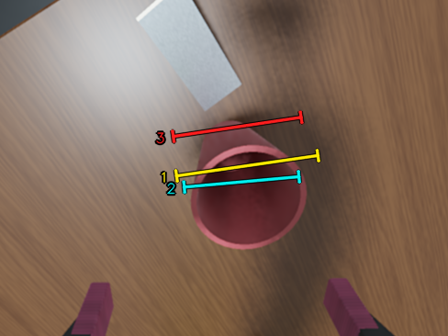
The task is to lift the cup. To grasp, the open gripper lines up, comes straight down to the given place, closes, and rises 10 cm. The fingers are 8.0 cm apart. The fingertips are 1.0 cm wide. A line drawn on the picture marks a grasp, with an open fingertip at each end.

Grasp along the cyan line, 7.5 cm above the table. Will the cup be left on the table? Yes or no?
No
